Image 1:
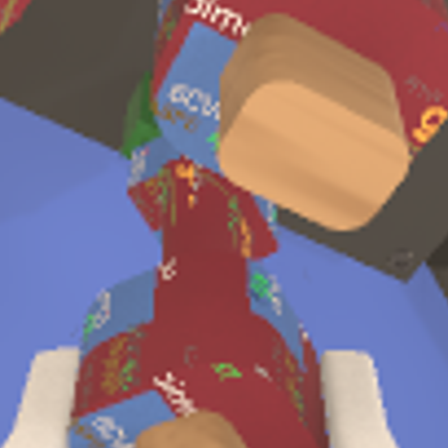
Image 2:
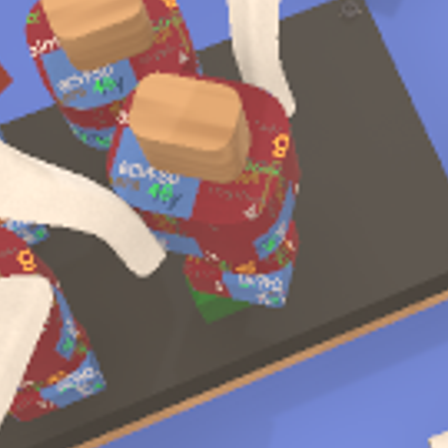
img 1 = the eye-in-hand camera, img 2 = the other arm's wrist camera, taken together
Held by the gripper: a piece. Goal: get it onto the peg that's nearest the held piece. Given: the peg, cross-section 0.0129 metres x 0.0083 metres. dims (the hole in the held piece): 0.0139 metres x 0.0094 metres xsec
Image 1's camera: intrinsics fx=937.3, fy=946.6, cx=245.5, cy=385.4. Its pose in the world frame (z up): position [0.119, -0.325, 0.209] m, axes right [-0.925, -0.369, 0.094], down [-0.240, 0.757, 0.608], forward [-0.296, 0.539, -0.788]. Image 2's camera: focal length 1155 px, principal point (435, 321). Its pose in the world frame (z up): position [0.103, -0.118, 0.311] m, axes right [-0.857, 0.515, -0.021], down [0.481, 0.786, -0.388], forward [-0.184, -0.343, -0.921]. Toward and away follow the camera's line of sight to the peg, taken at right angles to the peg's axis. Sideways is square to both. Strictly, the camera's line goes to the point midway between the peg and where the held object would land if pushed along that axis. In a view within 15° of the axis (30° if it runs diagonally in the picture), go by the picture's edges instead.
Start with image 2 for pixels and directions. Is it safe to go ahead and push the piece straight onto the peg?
Not yet. Swing the piece's tail end 2.3° towards the camera, pivoting on its leading end. Turn it 35.5° counterclockwise, as seen from its tail end. Move the piece 9.2 mm left. Then guide it straight on.

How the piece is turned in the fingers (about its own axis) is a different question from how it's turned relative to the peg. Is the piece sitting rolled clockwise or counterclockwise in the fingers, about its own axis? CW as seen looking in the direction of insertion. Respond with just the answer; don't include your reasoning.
counterclockwise
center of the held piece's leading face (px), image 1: (205, 181)
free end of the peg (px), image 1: (160, 159)
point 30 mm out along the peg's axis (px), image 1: (152, 261)
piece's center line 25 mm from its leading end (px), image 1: (205, 261)
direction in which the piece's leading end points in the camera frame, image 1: [-0.03, -0.69, 0.72]
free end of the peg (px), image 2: (213, 279)
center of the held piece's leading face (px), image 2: (246, 264)
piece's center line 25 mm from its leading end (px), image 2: (232, 229)
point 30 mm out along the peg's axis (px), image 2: (195, 242)
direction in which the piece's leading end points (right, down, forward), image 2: [-0.02, 0.28, 0.96]
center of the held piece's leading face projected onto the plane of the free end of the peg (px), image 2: (247, 265)
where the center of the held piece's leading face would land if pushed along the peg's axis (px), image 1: (205, 178)
